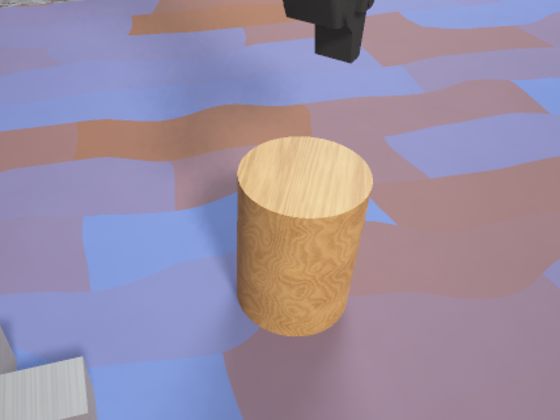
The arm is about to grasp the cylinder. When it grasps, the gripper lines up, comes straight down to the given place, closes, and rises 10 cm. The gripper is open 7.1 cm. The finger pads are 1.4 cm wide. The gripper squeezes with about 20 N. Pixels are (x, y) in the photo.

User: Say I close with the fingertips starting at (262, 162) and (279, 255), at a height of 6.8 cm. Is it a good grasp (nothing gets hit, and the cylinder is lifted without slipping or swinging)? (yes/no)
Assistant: yes
